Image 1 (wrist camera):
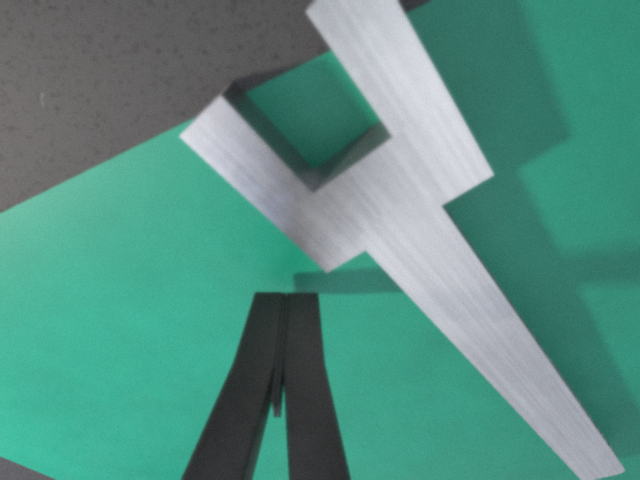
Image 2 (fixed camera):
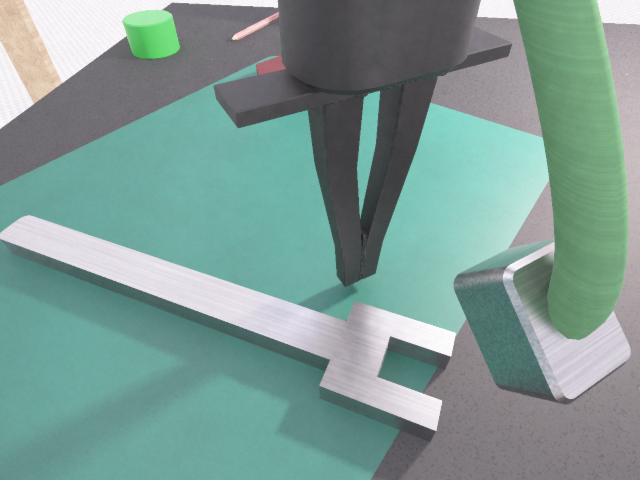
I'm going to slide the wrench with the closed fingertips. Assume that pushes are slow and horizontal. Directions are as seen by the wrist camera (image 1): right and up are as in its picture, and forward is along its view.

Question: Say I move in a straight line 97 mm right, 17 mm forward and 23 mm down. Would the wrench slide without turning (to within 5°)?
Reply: Yes.

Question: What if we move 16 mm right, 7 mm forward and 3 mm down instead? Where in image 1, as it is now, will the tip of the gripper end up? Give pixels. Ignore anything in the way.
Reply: (331, 308)

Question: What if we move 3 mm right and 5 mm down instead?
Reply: (295, 315)
